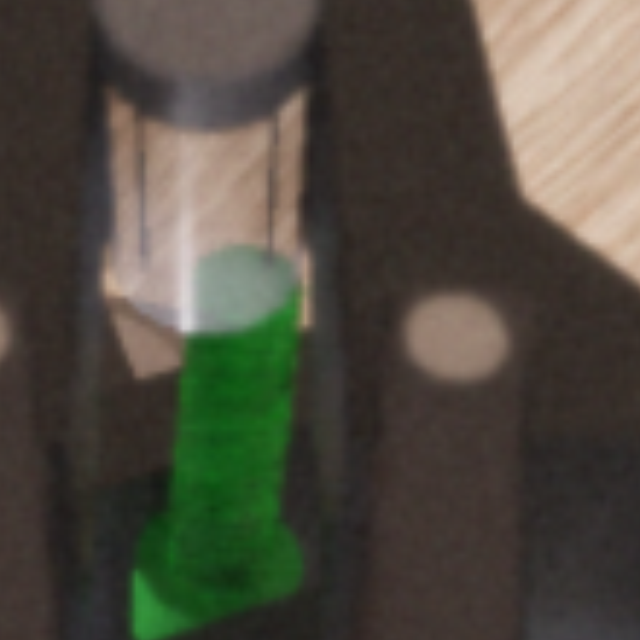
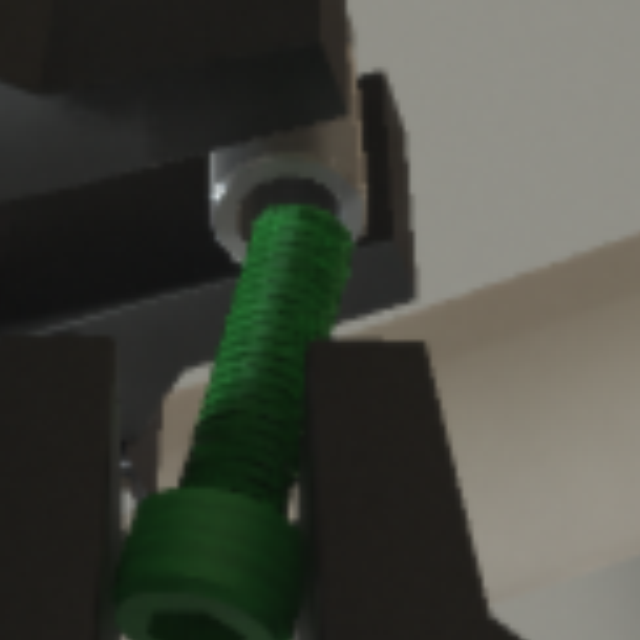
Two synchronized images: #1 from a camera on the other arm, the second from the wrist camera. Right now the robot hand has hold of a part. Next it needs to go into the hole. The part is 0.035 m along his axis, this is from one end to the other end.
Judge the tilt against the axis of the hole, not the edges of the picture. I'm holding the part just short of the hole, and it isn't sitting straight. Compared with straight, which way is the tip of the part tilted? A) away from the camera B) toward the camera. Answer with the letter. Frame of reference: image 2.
B
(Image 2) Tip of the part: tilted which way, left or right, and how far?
14° to the right
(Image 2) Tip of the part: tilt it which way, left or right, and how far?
14° to the left
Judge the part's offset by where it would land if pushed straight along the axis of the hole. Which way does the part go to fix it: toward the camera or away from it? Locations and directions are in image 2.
Away from the camera, 3.2 mm.
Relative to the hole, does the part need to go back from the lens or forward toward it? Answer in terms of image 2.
Back from the lens, 3.2 mm.
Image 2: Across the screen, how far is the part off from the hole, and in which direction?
1.1 mm to the right
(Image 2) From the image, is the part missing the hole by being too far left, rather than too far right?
No
